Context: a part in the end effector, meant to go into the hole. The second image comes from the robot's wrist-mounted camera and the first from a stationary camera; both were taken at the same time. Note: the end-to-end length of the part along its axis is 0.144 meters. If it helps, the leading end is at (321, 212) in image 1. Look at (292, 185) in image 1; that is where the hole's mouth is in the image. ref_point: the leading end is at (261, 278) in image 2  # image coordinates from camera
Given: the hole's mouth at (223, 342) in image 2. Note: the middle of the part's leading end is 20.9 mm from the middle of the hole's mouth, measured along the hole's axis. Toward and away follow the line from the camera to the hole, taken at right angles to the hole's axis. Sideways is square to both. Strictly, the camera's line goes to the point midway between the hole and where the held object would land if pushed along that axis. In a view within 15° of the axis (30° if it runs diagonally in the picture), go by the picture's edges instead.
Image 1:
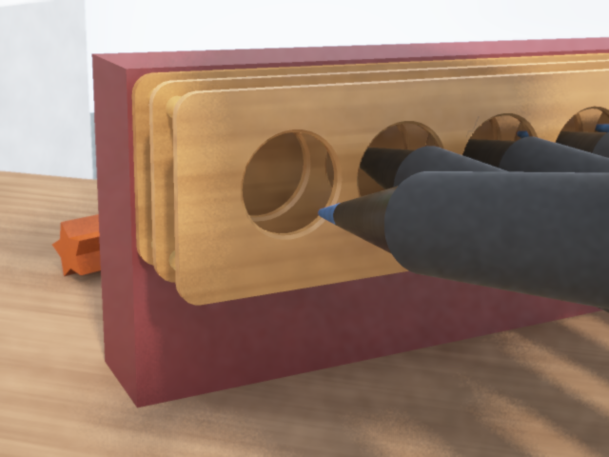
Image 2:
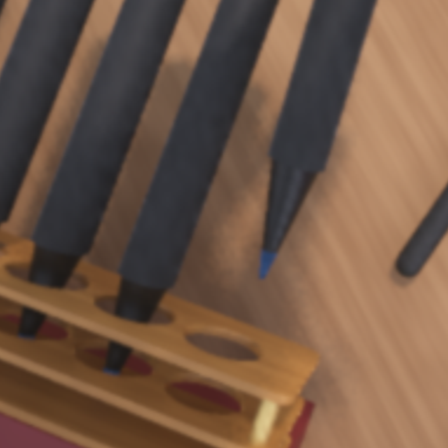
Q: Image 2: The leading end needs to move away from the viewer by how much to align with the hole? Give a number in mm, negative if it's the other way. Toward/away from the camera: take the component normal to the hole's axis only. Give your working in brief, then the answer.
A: Image 2: leading end at (261, 278), hole at (223, 342)
Image 1: leading end at (321, 212), hole at (292, 185)
Let g be the gap along the axis, d the offset away from image 2's camera, and s the offset to the right in image 2
s ≈ 4.0 mm
In image 2 it looks 19.6 mm out along the axis: 0.95 g + 0.31 d = 19.6
In image 1 it looks 2.1 mm across the axis (down is positive): 0.74 d + 0.68 s = 2.1
Solving: g = 20.9 mm, d = -0.8 mm
Answer: 0.8
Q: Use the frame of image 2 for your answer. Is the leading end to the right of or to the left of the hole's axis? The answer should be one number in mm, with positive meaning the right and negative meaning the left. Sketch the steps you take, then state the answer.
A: Leading end at (261, 278), hole at (223, 342)
Gap along the axis ≈ 20.9 mm
Pushed straight in, it lands at (236, 347)
Its miss has a component of 13.8 px to the right
Scale that way ≈ 3.48 px/mm
Offset = 13.8 / 3.48 = 4.0 mm
Answer: 4.0
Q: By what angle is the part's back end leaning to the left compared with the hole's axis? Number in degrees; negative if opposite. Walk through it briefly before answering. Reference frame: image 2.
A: Leading end at (261, 278)
50 mm back along its center line: (310, 116)
If it were straight, that would be at (319, 117)
The difference has a component of 8.7 px to the left
At about 3.48 px/mm, that's 8.7 / 3.48 = 2.5 mm
Its back end leans asin(2.5 / 50) = 3° that way, so its leading end points to the right
Answer: 3
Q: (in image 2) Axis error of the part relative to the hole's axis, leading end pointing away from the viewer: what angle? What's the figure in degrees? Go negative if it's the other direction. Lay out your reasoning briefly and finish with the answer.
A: If it were straight, the part would be seen about 78° from end-on
It's seen about 66° from end-on
Its back end leans 78 - 66 = 12° toward the viewer, so its leading end points away from the viewer
Answer: 12
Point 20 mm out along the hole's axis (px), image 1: (337, 209)
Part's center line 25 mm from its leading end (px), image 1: (390, 219)
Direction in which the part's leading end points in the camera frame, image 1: [-0.46, -0.06, 0.89]
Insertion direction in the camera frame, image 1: [-0.46, -0.28, 0.84]
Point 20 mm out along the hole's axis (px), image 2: (247, 276)
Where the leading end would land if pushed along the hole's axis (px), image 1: (275, 187)
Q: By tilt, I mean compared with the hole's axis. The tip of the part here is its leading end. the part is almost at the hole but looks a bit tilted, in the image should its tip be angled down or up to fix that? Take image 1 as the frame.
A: its tip should be angled up.
